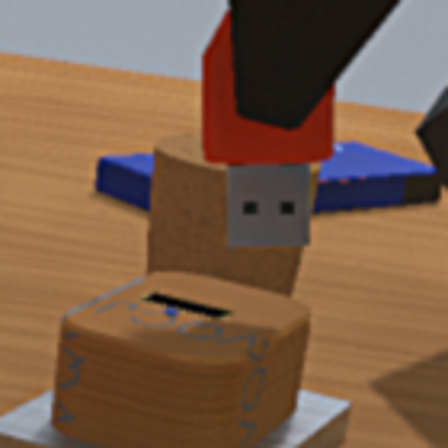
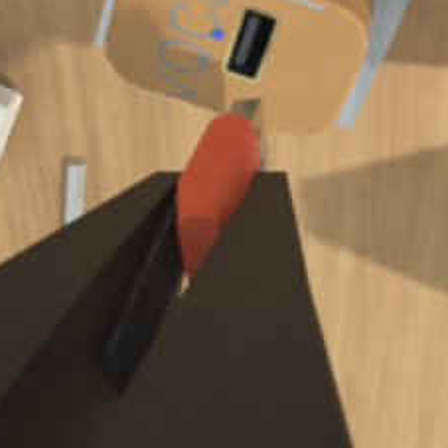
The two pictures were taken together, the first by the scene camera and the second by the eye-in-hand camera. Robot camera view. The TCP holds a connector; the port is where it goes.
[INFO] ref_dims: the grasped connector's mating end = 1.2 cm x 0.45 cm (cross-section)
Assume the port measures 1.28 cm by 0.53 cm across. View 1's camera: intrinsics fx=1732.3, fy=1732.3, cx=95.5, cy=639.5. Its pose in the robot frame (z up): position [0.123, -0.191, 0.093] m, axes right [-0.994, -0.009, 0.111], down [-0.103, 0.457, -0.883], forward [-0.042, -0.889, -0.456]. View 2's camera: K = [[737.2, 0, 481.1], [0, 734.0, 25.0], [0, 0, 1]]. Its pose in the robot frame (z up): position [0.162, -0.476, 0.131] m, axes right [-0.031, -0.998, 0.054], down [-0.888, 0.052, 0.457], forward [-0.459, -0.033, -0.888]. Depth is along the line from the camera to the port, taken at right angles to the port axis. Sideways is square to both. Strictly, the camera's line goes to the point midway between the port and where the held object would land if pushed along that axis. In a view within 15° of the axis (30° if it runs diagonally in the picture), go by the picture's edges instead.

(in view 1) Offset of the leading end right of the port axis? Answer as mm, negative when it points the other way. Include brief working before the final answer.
Leading end at [267, 245], port at [186, 306]
Gap along the axis ≈ 10.2 mm
Pushed straight in, it lands at [256, 312]
Its miss has a component of 70.4 px right
Scale that way ≈ 6.74 px/mm
Offset = 70.4 / 6.74 = 10.4 mm
Final answer: 10.4

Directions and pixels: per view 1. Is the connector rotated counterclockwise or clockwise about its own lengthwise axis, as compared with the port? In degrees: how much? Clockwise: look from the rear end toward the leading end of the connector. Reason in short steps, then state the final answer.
Across its leading end, its midline runs from [226, 246] to [308, 244]
Matched to the port, that would run from [229, 242] to [306, 247]
So it's rolled about 25° counterclockwise
Final answer: counterclockwise, 25°

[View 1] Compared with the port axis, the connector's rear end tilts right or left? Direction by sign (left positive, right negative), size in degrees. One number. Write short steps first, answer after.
Leading end at [267, 245]
10 mm back along its center line: [267, 175]
If it were straight, that would be at [278, 176]
The difference has a component of 10.4 px left
At about 6.97 px/mm, that's 10.4 / 6.97 = 1.5 mm
Its rear end leans asin(1.5 / 10) = 9° that way, so its leading end points right
Final answer: 9

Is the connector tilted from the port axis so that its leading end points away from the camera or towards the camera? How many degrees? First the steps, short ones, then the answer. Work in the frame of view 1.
If it were straight, the connector would be seen about 76° from end-on
It's seen about 79° from end-on
Its rear end leans 79 - 76 = 3° away from the camera, so its leading end points towards the camera
Final answer: towards, 3°

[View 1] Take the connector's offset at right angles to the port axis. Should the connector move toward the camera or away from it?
toward
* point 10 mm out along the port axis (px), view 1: [195, 239]
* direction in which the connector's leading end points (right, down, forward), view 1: [0.03, 0.92, 0.40]
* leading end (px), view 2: [251, 132]
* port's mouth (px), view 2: [250, 45]
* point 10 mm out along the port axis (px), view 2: [236, 76]
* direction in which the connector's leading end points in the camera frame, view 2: [-0.11, -0.32, 0.94]
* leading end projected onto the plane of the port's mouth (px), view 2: [264, 98]

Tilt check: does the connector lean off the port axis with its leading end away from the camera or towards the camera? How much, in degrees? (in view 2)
away, 9°

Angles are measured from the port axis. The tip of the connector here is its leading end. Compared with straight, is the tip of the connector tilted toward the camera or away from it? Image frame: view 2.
The tip is tilted 9° away from the camera.
